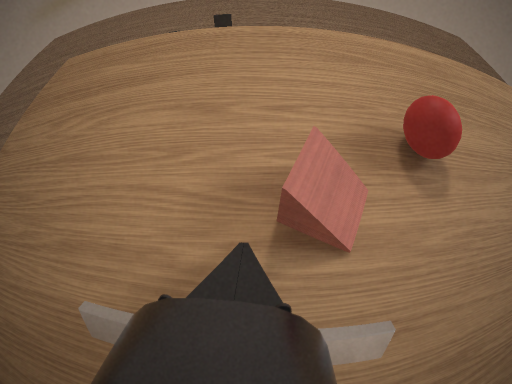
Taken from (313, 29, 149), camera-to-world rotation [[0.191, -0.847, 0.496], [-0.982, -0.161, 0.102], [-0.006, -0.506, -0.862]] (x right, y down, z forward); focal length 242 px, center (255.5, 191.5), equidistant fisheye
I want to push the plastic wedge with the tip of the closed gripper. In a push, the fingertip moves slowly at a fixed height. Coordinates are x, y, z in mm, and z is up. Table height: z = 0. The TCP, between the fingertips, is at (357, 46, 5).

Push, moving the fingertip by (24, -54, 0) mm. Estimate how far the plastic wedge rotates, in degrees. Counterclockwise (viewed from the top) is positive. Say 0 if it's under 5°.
26
